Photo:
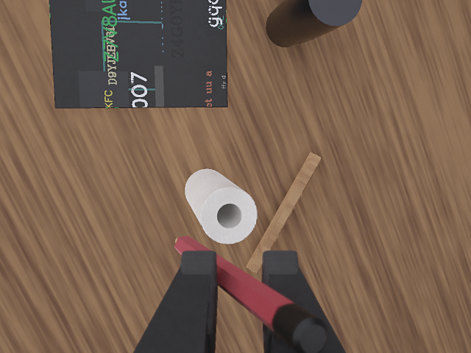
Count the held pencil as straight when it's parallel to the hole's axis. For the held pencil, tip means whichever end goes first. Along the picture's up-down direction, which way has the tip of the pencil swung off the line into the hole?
Downward
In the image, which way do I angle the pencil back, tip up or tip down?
Tip up
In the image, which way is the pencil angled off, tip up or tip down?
Tip down
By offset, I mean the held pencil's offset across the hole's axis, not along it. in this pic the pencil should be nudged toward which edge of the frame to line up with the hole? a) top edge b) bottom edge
a
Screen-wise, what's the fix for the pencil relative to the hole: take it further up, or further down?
Take it further up on the screen.
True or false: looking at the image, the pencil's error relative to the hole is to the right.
False
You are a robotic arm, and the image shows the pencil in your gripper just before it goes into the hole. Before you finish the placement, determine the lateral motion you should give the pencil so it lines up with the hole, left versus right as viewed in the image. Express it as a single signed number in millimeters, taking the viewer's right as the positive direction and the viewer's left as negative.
+21 mm
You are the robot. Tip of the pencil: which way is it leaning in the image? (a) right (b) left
b
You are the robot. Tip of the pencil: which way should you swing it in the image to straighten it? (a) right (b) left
a
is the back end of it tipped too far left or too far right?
right
